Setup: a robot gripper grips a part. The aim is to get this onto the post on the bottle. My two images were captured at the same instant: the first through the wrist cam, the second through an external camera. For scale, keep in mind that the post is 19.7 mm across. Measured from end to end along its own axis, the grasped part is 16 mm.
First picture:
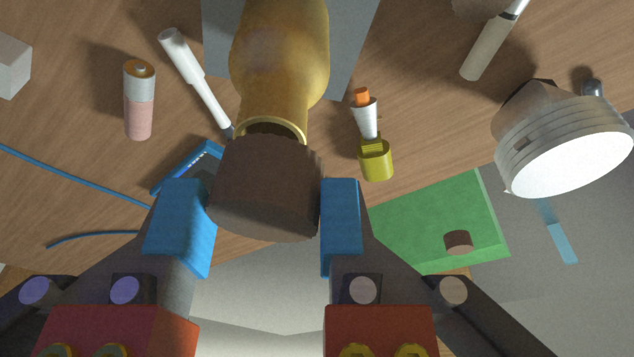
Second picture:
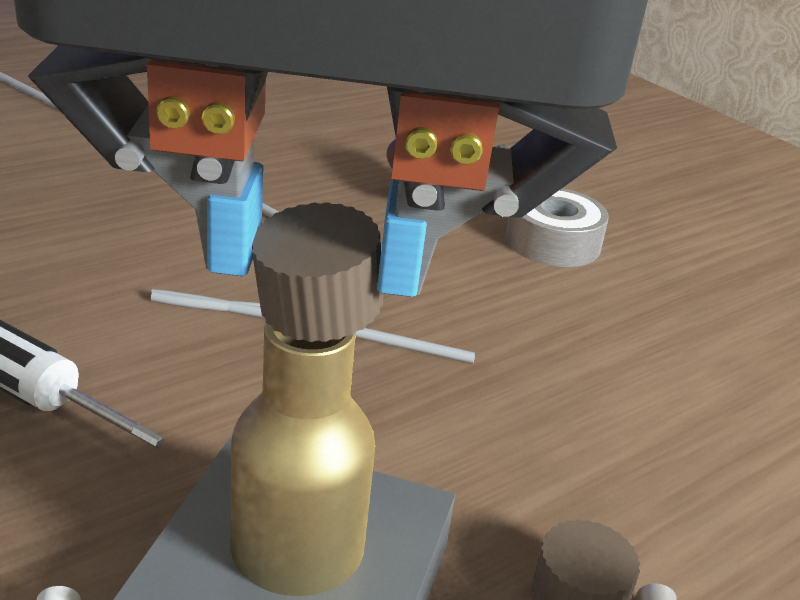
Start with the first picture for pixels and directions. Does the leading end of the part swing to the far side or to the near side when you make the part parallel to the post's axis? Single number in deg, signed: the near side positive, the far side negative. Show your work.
If it were straight, the part would be seen about 51° from end-on
It's seen about 60° from end-on
Its rear end leans 60 - 51 = 9° to the far side, so its leading end points to the near side
=> -9
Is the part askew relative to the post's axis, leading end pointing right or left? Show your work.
Leading end at (275, 164)
10 mm back along its center line: (267, 199)
If it were straight, that would be at (271, 197)
The difference has a component of 3.8 px left
At about 4.24 px/mm, that's 3.8 / 4.24 = 0.9 mm
Its rear end leans asin(0.9 / 10) = 5° that way, so its leading end points right
=> right
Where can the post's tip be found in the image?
(269, 143)
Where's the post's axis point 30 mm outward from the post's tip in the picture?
(255, 248)
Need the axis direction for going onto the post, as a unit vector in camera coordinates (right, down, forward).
[0.01, -0.80, 0.59]
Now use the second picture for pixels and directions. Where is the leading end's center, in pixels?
(322, 301)
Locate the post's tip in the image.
(310, 327)
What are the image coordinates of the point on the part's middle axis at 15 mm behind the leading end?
(316, 243)
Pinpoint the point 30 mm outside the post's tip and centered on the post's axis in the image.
(317, 202)
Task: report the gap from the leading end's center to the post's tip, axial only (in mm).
7.1 mm
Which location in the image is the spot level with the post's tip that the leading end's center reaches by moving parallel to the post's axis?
(320, 328)
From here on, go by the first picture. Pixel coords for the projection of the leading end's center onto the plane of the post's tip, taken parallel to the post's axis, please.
(277, 144)
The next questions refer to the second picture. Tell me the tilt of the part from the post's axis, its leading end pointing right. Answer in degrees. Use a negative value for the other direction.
7
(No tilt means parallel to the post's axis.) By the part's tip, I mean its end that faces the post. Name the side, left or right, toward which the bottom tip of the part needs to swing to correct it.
left
